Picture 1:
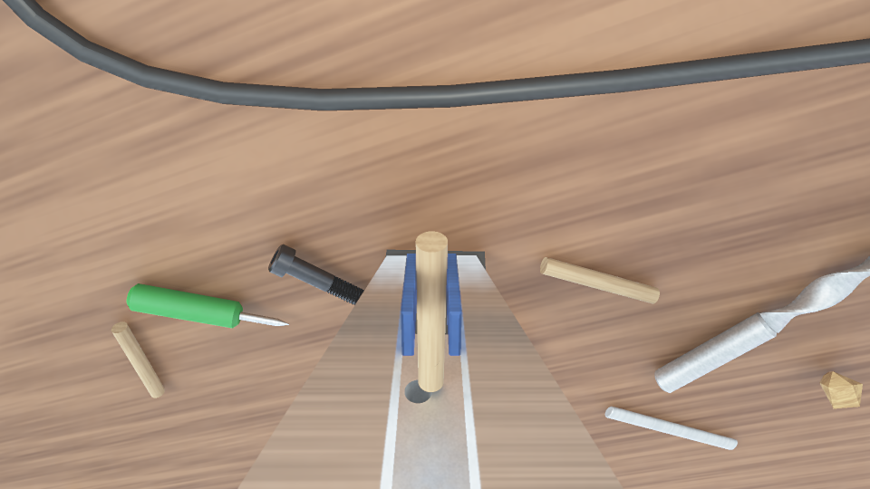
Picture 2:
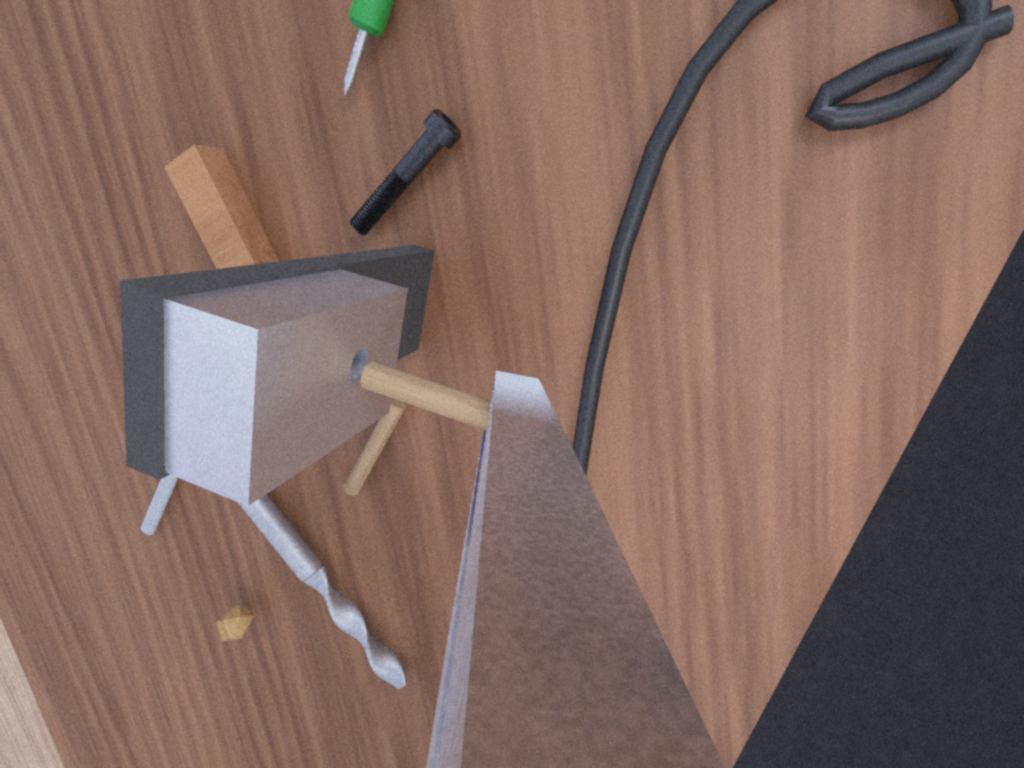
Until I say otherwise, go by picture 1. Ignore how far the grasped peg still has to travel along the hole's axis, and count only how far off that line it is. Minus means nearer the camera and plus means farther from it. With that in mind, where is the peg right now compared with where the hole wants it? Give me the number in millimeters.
+2.2 mm

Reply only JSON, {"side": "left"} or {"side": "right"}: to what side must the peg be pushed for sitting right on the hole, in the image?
{"side": "left"}

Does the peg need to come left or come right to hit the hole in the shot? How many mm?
Left, 3.5 mm

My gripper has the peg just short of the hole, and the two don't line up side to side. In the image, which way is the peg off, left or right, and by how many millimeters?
Right, 3.5 mm
